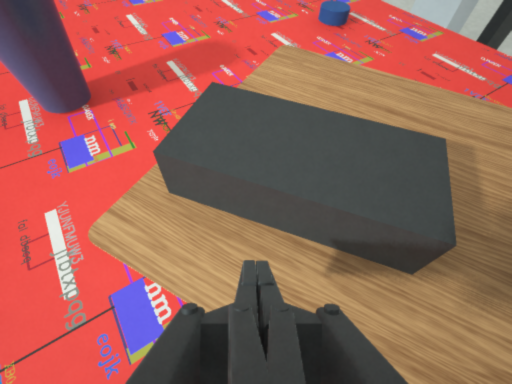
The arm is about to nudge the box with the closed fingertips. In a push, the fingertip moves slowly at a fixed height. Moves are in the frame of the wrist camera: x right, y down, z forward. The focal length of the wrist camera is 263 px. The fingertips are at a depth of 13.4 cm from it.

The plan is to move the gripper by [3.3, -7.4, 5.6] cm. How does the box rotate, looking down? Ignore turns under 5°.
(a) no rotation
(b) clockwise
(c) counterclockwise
a
